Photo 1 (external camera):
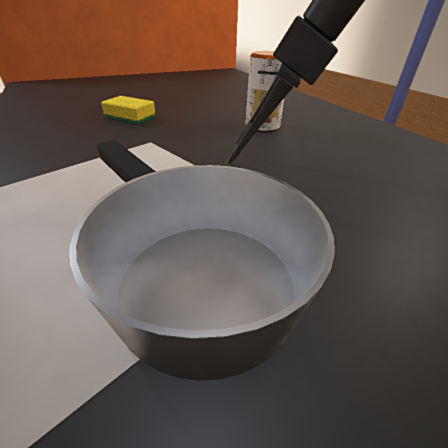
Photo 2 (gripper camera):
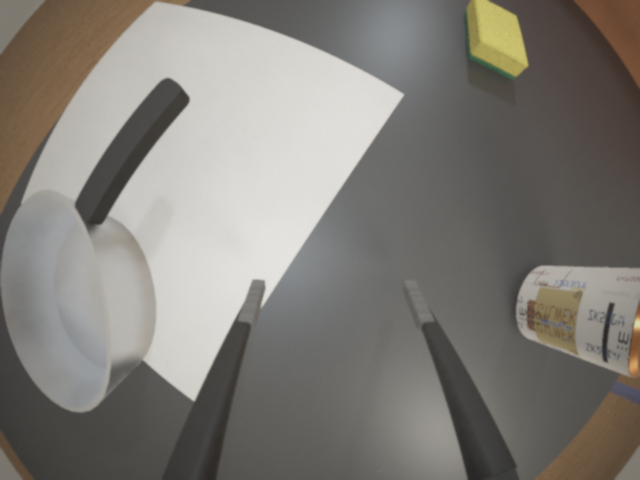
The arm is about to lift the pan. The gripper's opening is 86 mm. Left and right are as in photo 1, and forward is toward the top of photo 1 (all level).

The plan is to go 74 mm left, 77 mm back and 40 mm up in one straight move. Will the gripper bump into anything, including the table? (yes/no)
yes
